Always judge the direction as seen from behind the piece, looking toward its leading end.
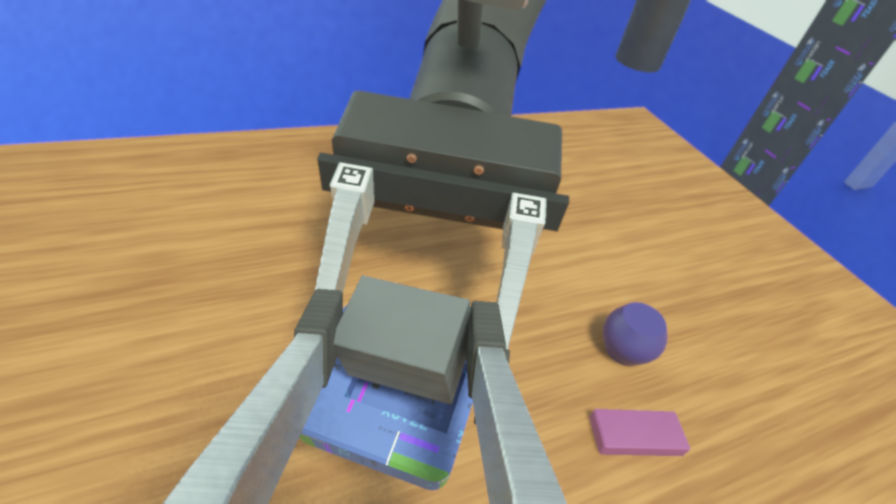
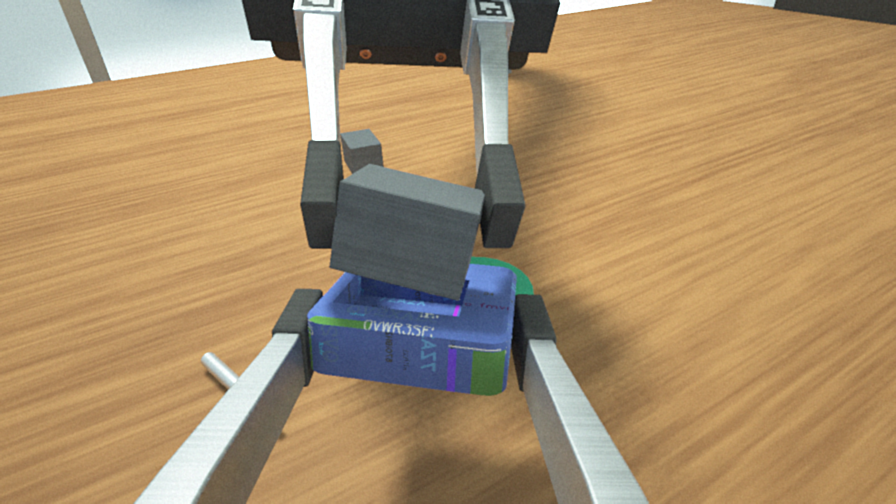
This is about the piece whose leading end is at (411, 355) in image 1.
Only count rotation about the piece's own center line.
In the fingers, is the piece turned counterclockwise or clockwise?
clockwise

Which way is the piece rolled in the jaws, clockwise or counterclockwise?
clockwise
